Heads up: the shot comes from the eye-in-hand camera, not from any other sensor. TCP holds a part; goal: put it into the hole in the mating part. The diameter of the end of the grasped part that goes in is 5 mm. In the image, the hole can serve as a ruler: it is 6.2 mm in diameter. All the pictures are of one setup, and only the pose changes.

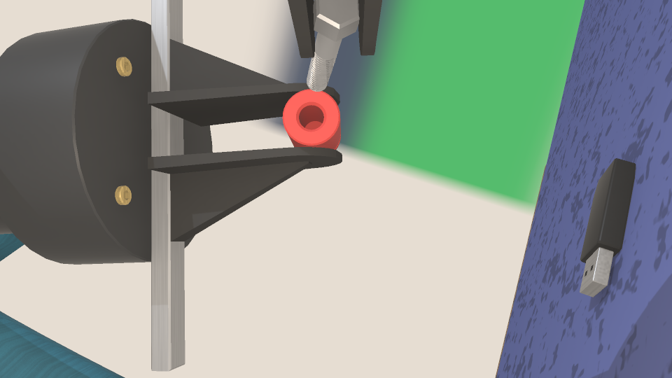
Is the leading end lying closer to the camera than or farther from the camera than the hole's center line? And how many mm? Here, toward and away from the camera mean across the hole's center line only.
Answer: Farther, 5 mm
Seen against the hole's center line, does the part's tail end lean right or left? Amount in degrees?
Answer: Right, 11.8°

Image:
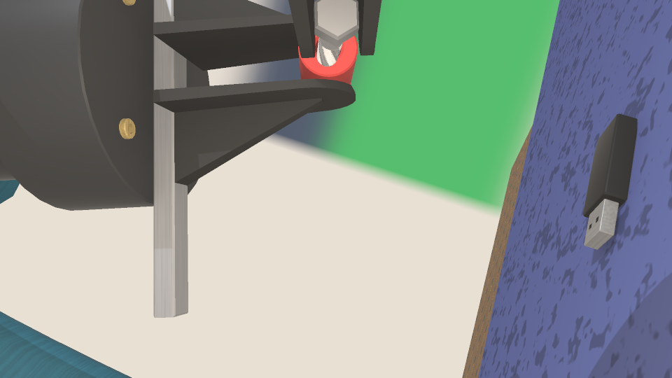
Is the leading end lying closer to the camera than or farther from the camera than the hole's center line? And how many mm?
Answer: Closer, 4 mm
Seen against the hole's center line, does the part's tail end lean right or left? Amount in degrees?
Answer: Right, 2.3°

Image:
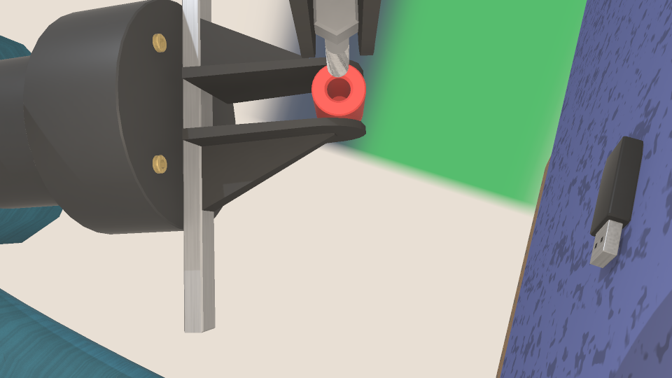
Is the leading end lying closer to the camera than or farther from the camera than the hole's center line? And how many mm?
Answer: 0 mm
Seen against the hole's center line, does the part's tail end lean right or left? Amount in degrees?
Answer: 0.0°

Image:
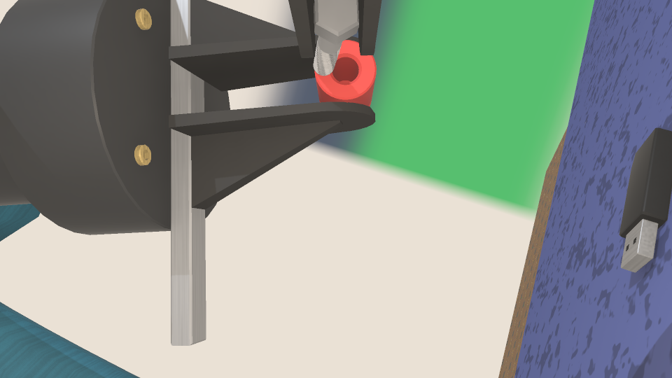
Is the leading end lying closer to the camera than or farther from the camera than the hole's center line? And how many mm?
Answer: Farther, 1 mm
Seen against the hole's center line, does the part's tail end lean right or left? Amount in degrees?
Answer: Right, 6.8°

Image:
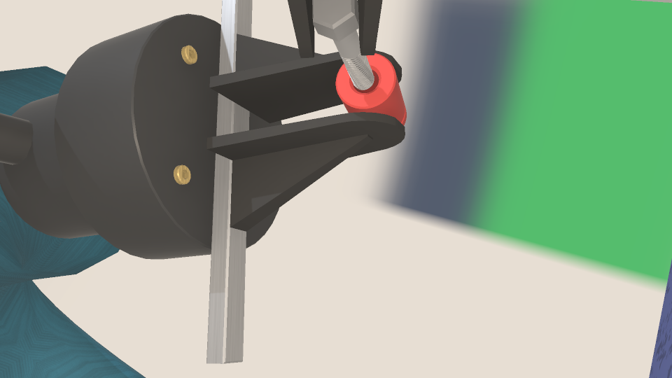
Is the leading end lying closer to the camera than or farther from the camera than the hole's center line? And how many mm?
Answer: Closer, 1 mm
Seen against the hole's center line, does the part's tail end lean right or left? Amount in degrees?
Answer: 0.0°
